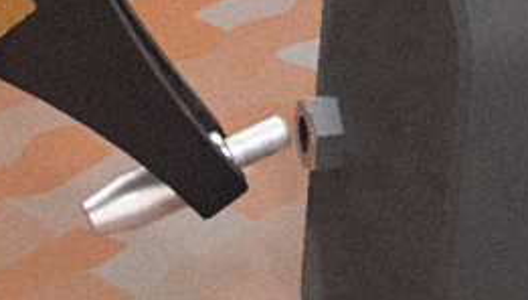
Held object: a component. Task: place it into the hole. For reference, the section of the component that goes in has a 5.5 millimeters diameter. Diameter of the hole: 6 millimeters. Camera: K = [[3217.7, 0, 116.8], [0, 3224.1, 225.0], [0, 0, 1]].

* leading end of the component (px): (287, 129)
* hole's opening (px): (303, 134)
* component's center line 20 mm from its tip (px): (175, 180)
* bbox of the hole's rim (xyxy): [298, 116, 308, 153]
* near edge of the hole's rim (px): (308, 134)
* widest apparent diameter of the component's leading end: 24 px
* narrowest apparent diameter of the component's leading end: 4 px
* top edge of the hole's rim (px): (301, 116)
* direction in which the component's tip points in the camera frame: [0.90, -0.42, 0.12]
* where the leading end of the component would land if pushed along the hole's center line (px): (304, 127)
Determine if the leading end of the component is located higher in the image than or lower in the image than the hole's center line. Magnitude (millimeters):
1.1 mm higher
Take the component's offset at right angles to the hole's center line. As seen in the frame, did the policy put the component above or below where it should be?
Above
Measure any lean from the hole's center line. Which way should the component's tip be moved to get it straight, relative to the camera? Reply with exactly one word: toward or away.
away
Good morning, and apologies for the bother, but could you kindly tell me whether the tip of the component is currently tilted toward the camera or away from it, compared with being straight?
Toward
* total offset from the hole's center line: 1.5 mm
